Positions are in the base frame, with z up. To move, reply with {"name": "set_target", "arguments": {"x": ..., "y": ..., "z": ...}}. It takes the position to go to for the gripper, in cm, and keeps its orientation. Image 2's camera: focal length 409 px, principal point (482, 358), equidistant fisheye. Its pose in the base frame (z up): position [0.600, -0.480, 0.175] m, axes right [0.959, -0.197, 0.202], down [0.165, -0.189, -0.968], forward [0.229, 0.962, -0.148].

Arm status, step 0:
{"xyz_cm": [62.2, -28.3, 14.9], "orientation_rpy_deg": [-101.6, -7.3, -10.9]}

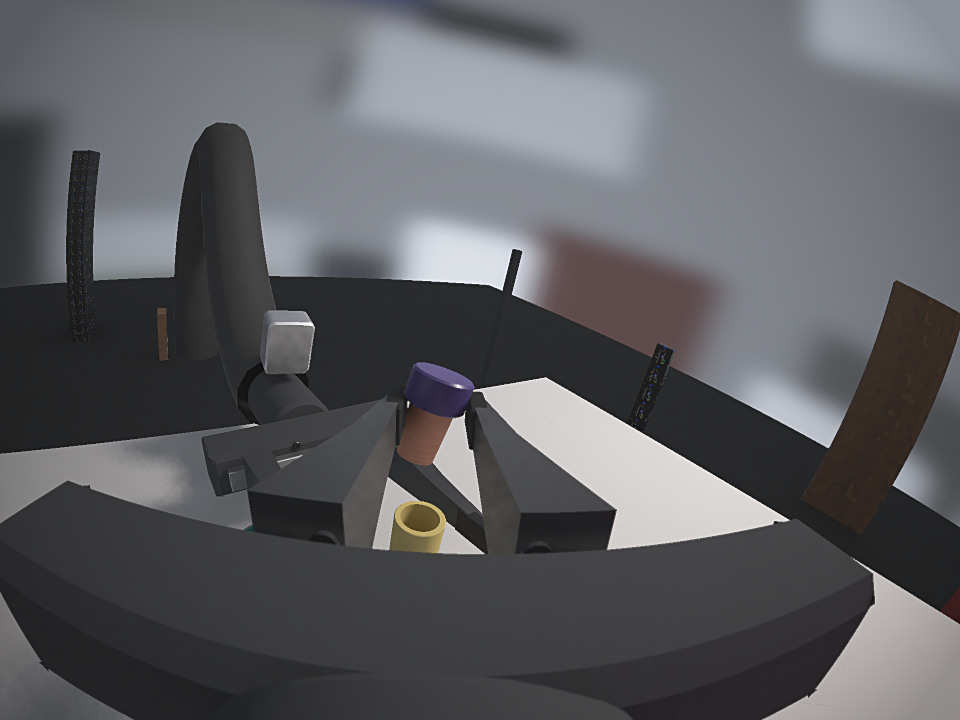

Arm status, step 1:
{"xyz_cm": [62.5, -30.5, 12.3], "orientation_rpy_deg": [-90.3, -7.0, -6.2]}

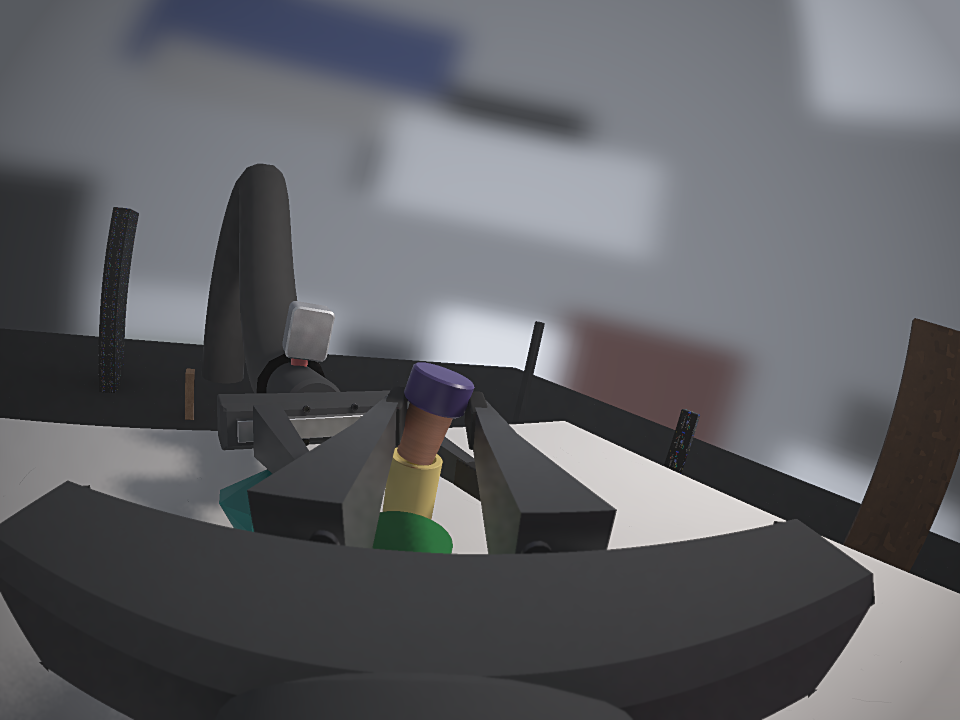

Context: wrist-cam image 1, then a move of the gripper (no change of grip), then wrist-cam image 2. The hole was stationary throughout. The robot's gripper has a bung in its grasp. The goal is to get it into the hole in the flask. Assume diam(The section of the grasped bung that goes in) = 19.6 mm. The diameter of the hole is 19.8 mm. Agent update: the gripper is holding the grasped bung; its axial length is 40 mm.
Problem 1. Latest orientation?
[-90.3, -7.0, -6.2]
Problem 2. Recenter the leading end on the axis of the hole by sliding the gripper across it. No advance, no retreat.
{"name": "set_target", "arguments": {"x": 62.7, "y": -29.0, "z": 12.3}}
